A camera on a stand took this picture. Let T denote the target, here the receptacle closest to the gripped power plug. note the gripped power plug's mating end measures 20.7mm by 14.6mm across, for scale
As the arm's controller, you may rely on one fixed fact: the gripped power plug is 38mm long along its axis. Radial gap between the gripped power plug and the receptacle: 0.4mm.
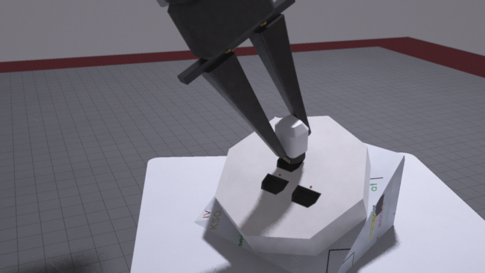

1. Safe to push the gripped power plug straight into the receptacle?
Not yet. Swing the gripped power plug's tail end 16° left and 5° toward the camera, pivoting on its tip. Twist it 15° counterclockwise, as seen from its tail end. Move the gripped power plug 3.6 mm left and 2.1 mm toward the camera. Then guide it straight in.

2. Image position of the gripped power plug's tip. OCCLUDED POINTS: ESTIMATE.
(290, 156)

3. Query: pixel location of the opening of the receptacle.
(288, 162)

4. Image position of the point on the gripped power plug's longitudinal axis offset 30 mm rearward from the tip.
(291, 129)

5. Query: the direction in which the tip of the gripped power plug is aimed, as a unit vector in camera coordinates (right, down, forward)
[0.05, 0.78, 0.63]

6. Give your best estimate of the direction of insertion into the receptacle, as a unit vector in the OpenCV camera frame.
[0.30, 0.65, 0.70]

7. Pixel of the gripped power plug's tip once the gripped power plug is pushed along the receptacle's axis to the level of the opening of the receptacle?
(291, 159)

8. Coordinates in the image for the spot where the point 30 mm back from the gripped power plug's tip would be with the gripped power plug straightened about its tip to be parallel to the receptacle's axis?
(282, 133)

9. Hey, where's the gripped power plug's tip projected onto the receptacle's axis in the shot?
(287, 159)
